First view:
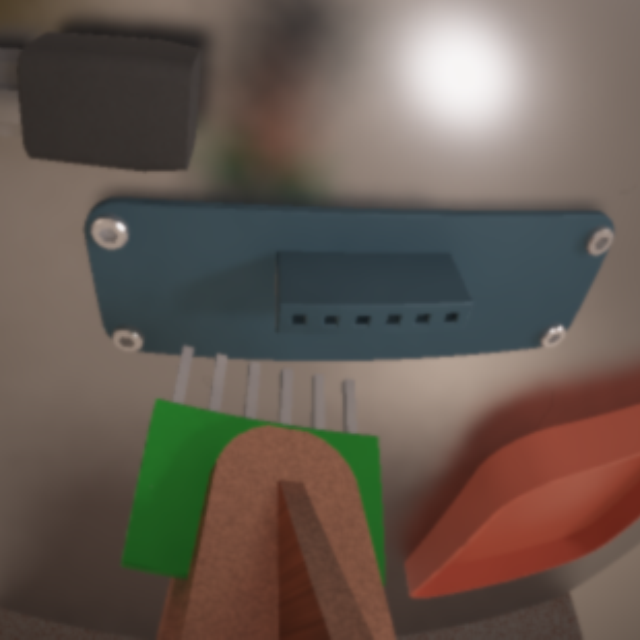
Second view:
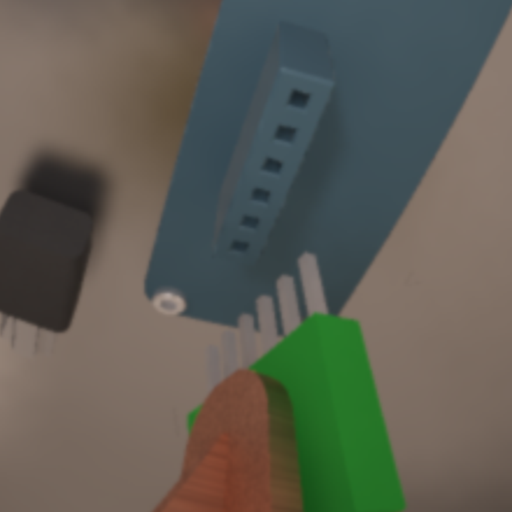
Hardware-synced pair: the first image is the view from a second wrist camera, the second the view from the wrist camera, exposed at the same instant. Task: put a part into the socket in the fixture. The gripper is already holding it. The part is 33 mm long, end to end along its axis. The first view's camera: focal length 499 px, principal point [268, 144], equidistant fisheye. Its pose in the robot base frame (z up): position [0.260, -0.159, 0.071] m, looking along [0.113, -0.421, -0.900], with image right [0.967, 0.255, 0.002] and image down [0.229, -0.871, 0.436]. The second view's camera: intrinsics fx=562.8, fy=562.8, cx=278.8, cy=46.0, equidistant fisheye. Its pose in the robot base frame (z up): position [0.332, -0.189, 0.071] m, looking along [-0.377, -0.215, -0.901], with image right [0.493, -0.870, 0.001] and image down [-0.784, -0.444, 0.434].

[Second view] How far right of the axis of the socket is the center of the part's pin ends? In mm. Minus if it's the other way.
-1.0
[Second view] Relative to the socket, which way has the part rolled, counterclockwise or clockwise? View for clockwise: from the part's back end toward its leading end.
Clockwise
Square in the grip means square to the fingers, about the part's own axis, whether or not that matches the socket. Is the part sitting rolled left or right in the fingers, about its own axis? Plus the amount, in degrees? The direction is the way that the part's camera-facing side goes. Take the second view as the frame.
Left, 2°
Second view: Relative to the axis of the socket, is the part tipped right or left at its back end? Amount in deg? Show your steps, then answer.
Leading end at [254, 308]
10 mm back along its center line: [262, 372]
If it were straight, that would be at [252, 368]
The difference has a component of 10.2 px right
At about 8.03 px/mm, that's 10.2 / 8.03 = 1.3 mm
Its back end leans asin(1.3 / 10) = 7° that way, so its leading end points left
Final answer: Right, 7°
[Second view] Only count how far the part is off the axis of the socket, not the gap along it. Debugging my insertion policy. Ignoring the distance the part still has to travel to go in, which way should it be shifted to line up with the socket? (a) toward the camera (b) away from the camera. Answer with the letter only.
a
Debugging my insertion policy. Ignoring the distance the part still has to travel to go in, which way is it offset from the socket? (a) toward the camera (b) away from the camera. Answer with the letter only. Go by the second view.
b
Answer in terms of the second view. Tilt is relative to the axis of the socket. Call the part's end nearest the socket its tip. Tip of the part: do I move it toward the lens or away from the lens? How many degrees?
Away from the lens, 5°
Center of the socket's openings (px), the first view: [377, 321]
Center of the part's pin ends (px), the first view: [270, 367]
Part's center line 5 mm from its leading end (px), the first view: [268, 396]
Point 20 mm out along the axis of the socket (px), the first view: [401, 425]
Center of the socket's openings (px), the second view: [266, 182]
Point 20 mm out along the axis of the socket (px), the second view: [263, 308]
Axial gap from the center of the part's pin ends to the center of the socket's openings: 6.8 mm
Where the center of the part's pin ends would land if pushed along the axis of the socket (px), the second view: [256, 272]
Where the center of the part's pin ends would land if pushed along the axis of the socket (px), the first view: [270, 335]
